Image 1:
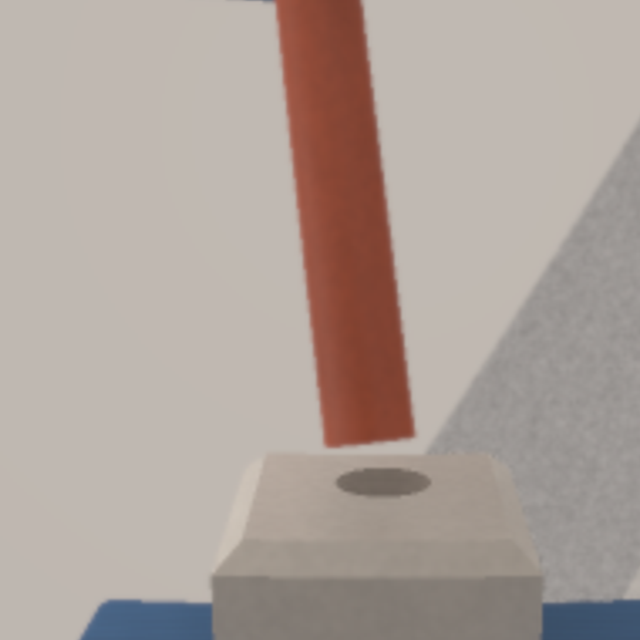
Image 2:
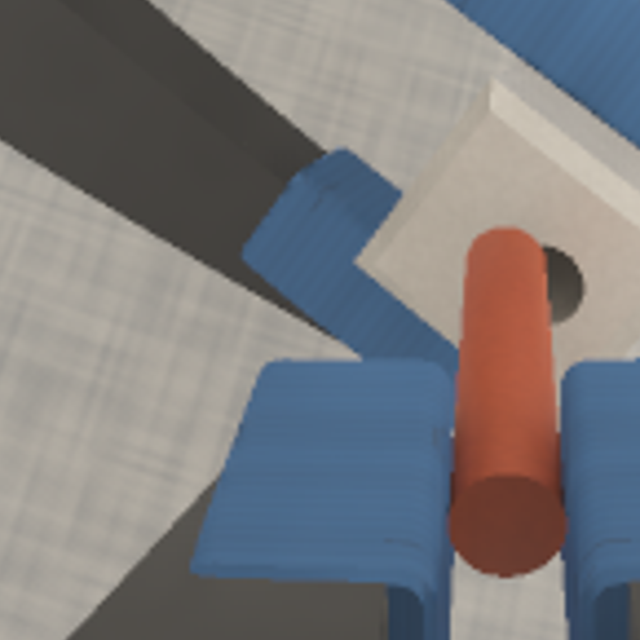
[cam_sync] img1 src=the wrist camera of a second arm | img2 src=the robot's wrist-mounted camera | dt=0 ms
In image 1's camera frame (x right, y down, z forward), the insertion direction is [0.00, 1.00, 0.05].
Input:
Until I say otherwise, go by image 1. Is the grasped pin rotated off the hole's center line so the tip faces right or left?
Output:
right

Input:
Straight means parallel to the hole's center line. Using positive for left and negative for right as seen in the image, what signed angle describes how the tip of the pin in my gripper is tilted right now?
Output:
-7°

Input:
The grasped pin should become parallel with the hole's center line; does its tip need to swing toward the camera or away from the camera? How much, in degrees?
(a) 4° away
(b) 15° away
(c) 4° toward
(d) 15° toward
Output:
b

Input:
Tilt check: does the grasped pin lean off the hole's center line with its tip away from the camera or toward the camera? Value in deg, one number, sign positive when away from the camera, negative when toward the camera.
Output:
-15

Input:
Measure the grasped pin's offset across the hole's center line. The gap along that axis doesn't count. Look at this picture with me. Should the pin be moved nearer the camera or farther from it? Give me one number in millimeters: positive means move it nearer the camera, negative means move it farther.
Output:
-3.0 mm

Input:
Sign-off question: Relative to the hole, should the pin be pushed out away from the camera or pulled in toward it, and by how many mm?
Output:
Out away from the camera, 3.0 mm
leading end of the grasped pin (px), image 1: [370, 443]
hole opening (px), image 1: [383, 482]
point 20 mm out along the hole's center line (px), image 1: [383, 180]
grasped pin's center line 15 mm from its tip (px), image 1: [342, 210]
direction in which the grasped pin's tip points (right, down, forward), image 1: [0.12, 0.97, -0.21]
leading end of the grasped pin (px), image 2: [505, 264]
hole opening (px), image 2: [543, 285]
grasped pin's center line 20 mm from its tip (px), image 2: [505, 358]
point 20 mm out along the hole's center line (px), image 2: [463, 361]
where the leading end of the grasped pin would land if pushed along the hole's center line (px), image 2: [518, 253]
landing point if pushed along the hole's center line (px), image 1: [370, 496]

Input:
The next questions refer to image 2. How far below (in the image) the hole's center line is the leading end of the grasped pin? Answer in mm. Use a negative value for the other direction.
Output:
-2.4

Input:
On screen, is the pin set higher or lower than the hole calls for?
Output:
higher
